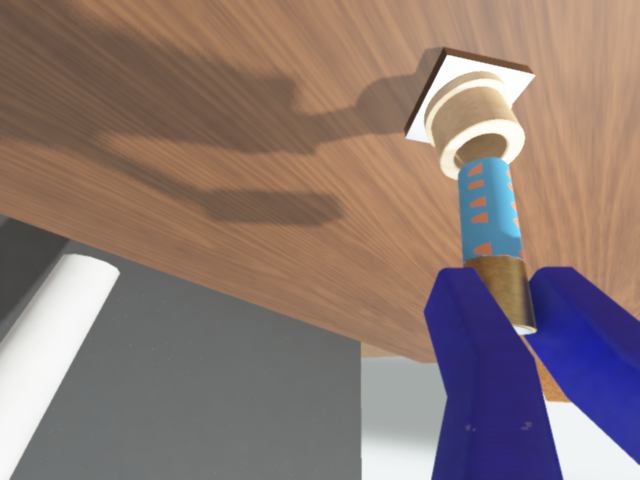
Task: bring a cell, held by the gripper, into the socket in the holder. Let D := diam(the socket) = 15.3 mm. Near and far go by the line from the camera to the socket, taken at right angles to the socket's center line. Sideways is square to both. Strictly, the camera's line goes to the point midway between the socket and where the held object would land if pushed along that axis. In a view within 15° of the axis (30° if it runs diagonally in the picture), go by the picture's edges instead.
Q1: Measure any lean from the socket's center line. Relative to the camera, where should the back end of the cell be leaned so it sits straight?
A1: Toward the camera
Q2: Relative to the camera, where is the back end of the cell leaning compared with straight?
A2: Away from the camera
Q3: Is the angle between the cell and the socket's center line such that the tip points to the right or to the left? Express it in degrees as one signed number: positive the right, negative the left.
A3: 9
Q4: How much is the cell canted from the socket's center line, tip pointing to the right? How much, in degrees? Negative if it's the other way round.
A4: 9
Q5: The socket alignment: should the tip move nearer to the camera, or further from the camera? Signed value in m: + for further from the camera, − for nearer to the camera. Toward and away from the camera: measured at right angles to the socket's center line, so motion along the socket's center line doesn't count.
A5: -0.0034
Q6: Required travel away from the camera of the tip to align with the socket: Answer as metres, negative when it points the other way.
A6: -0.0034
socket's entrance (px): (479, 154)
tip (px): (481, 172)
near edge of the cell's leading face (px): (476, 158)
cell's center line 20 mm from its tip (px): (487, 224)
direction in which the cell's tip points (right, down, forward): [0.17, -0.90, 0.41]
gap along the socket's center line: 0.0046 m
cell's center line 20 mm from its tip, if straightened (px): (500, 220)
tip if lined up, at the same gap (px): (483, 164)
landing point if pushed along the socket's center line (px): (478, 162)
